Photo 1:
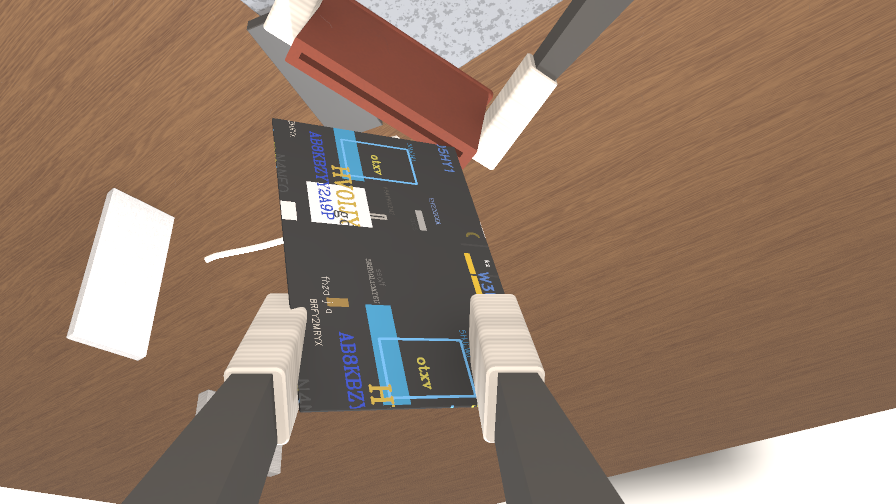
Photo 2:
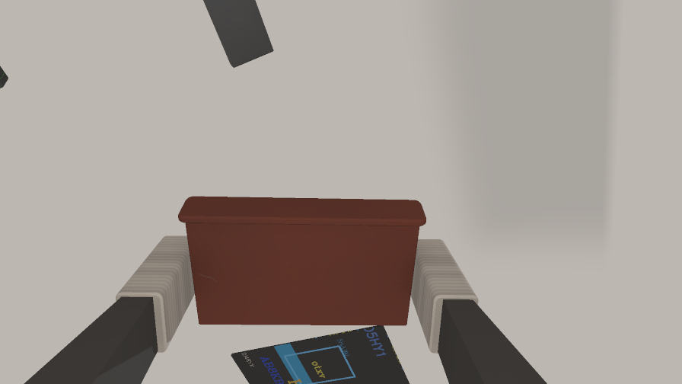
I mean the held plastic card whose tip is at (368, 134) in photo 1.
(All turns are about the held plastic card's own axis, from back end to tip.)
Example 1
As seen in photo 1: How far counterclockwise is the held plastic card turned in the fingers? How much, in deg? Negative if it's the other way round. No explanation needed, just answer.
-20

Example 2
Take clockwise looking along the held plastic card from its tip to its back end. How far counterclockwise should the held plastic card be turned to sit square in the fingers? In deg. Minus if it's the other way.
-20

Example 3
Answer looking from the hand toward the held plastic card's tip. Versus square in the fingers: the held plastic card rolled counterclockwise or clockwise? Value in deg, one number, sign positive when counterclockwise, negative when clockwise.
-20
